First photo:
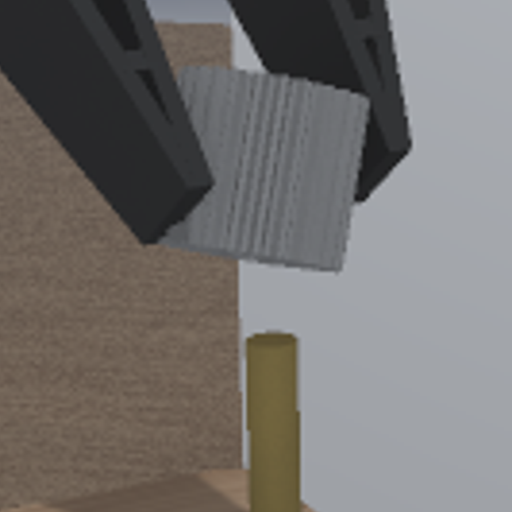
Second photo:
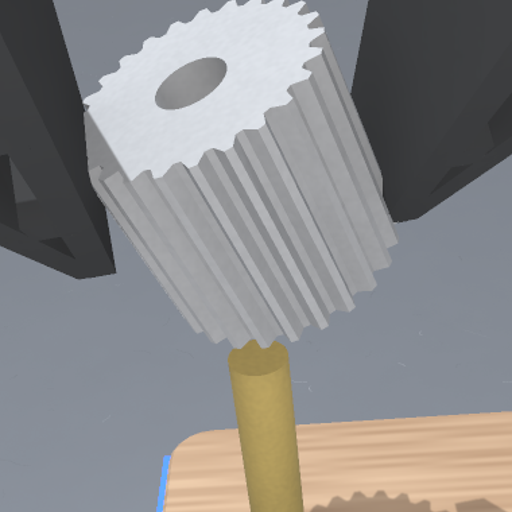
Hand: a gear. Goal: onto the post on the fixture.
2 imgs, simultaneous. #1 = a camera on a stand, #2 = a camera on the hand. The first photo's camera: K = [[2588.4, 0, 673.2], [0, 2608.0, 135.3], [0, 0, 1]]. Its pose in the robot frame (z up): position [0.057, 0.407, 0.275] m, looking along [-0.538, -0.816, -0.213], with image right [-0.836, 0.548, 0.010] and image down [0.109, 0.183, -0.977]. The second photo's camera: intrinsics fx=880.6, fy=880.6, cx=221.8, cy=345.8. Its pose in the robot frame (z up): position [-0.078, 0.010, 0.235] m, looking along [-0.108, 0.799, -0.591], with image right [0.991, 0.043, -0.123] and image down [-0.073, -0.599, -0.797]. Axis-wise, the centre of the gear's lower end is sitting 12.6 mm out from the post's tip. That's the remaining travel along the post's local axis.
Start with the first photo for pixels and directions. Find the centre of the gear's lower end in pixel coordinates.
x=246, y=256

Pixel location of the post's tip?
x=271, y=339

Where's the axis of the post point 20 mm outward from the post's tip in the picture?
x=267, y=197

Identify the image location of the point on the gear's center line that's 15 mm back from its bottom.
x=264, y=146

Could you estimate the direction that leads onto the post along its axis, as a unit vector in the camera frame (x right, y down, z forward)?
[-0.01, 0.98, 0.21]

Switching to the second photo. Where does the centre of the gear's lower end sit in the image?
x=283, y=255

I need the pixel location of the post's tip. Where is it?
x=257, y=356

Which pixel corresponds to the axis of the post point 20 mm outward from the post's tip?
x=238, y=205

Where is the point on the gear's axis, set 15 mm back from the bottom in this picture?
x=228, y=152

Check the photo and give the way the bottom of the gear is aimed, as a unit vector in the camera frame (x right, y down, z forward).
[0.42, 0.61, 0.68]

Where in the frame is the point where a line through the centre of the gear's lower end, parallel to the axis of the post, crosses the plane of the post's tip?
x=292, y=346

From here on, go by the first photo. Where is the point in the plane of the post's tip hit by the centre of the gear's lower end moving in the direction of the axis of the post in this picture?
x=248, y=347

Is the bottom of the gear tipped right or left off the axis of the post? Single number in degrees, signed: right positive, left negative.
-11

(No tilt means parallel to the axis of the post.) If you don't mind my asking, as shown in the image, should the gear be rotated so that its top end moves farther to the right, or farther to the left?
Its top end should move 11° farther to the left.

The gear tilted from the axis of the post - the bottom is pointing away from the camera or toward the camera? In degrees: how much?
toward, 18 deg

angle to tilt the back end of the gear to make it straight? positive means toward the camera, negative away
+18°

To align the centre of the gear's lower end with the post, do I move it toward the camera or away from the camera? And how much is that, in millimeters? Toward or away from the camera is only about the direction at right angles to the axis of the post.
away, 3.1 mm

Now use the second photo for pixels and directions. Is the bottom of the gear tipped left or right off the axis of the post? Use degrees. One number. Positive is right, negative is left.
18

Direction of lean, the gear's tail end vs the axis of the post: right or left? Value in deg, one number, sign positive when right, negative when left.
-18

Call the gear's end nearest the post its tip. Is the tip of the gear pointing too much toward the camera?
No

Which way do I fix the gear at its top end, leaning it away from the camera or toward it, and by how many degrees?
Away from the camera, 11°
